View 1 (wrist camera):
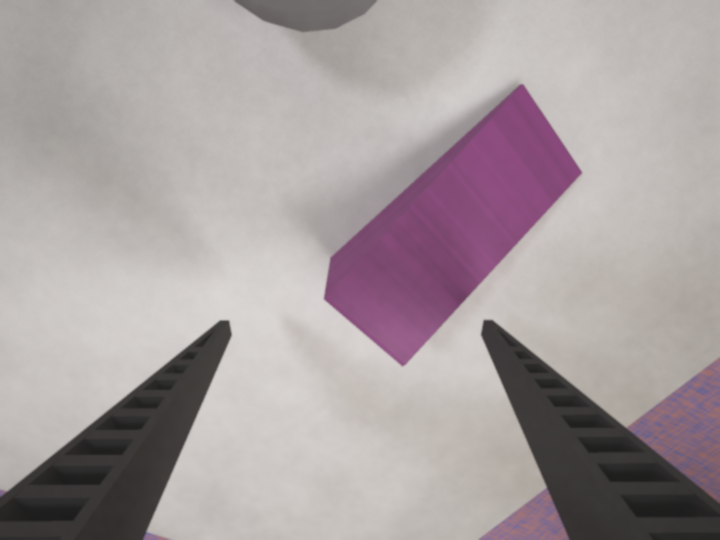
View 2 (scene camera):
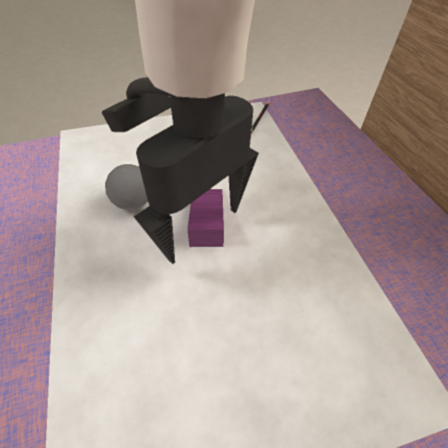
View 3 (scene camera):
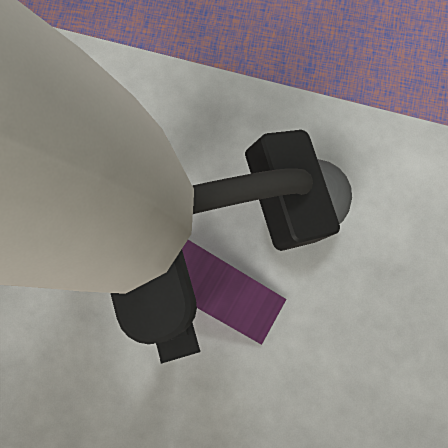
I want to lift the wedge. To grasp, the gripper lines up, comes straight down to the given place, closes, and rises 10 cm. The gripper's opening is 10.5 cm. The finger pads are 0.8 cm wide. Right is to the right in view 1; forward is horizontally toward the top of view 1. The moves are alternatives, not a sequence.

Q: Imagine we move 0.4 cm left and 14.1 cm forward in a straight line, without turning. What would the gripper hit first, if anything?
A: Nothing

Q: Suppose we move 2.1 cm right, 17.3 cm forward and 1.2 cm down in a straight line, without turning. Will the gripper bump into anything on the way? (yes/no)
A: yes

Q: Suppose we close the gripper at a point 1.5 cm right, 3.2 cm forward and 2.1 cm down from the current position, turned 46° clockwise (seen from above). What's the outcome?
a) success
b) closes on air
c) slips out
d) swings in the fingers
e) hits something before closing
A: a

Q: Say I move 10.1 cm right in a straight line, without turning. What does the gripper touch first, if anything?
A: The wedge

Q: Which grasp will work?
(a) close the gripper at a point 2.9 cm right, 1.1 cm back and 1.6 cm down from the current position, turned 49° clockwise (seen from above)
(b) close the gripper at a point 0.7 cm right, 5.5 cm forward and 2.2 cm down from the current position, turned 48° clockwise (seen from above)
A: (a)

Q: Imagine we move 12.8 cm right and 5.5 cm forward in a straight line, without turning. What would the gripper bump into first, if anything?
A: The wedge

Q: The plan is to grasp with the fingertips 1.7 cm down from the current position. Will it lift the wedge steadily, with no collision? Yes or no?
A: No

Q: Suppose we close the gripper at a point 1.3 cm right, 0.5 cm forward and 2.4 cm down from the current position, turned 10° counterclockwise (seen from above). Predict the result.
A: It slips out as the fingers close.

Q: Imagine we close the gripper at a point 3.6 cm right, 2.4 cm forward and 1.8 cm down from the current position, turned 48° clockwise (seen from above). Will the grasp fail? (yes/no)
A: no

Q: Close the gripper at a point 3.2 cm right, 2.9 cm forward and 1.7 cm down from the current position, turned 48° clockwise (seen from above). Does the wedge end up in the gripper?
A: Yes

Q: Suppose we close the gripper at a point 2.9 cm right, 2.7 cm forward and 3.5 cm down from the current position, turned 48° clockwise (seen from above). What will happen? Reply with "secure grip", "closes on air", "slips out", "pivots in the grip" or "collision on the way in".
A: collision on the way in

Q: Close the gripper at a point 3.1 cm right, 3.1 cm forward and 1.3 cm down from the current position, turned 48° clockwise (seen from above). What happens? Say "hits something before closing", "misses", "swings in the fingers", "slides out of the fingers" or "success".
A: success
